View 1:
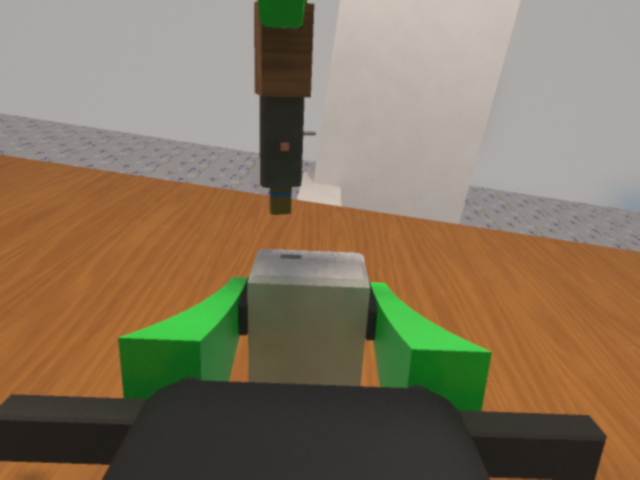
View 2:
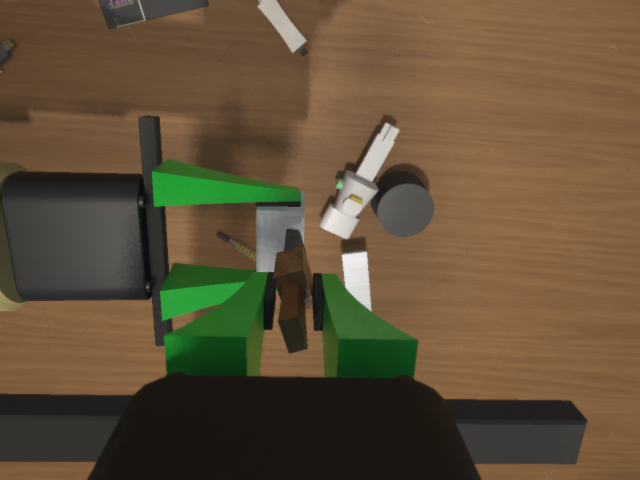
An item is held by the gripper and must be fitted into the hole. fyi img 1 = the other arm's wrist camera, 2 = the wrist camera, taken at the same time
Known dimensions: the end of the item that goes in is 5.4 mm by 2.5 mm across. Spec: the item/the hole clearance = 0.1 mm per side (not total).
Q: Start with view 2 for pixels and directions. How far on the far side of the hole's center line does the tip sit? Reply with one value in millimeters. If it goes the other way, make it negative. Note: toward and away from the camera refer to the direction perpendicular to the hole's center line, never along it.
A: -3.2

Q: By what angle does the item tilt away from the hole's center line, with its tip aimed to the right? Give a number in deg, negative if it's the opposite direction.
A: 0.0

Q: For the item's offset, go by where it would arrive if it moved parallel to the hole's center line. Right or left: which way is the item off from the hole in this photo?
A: It's off to the right.

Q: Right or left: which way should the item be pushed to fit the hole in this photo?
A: It should be pushed to the left.

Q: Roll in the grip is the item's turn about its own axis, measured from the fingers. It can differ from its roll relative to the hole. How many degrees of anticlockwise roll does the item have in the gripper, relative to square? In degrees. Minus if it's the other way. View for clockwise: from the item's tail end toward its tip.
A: 18.0

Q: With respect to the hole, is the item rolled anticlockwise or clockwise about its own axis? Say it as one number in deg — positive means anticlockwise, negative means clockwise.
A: 18.0
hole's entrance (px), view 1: (291, 256)
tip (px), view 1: (280, 213)
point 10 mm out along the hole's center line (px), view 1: (292, 220)
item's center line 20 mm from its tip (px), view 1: (281, 133)
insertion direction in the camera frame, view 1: [-0.05, 0.93, 0.37]
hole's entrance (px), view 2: (289, 235)
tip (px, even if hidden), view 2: (295, 236)
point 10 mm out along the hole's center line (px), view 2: (289, 244)
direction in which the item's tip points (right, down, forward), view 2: [-0.04, -0.32, 0.95]
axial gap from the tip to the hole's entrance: 10.9 mm
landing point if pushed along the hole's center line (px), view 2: (296, 228)
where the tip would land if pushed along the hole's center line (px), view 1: (279, 252)

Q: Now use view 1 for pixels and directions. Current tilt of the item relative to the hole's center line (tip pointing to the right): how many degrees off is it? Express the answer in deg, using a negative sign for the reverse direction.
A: 0.0

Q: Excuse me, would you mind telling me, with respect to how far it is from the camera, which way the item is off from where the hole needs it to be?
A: Too far from the camera
